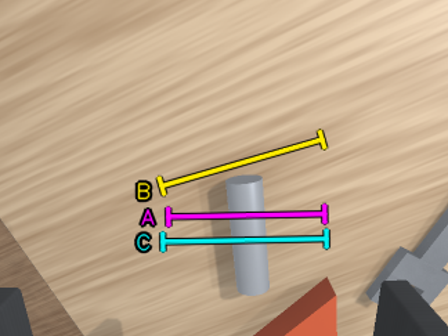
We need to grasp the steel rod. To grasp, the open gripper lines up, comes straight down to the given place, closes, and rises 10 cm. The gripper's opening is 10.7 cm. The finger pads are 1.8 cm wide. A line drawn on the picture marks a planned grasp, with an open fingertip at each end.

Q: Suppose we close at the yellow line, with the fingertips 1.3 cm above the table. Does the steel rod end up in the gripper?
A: No.
